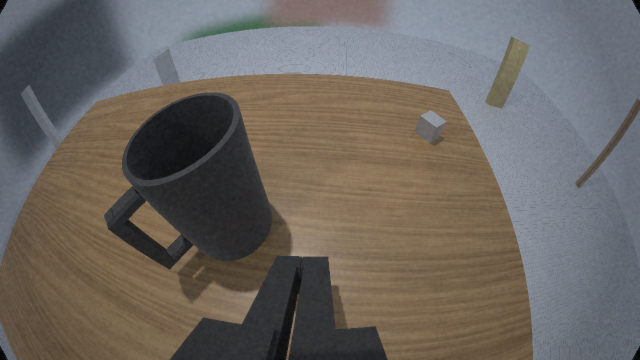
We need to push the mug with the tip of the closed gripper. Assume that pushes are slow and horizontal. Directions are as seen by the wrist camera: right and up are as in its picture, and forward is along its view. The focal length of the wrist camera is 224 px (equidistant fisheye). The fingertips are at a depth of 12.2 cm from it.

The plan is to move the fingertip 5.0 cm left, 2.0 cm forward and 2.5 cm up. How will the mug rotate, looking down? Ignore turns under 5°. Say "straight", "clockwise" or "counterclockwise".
straight
